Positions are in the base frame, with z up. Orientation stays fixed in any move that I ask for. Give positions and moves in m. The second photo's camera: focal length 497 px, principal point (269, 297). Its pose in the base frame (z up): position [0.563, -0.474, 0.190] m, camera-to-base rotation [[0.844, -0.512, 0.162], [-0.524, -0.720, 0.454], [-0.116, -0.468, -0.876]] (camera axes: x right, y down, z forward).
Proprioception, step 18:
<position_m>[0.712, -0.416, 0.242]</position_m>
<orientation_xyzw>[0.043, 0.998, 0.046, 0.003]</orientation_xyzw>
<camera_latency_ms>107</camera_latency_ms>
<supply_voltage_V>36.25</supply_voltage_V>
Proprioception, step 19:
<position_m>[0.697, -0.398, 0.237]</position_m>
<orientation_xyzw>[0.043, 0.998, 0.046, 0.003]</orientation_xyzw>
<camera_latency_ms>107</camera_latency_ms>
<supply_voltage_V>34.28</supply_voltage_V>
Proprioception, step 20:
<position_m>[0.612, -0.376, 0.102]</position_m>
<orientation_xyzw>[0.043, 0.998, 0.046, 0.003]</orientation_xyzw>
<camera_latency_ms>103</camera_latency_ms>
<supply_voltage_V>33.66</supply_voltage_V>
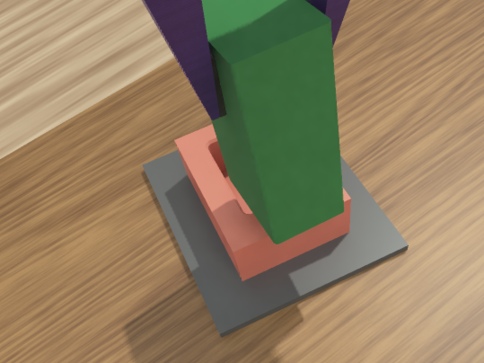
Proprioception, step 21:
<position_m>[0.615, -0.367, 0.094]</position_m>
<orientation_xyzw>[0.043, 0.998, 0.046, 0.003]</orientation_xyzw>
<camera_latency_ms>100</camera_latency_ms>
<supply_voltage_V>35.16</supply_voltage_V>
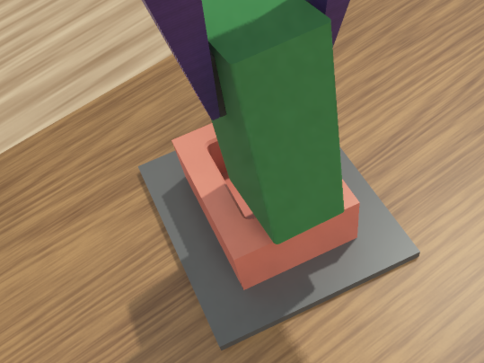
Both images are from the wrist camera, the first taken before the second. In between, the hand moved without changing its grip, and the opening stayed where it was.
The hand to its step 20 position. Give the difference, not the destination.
[-0.003, -0.009, 0.008]
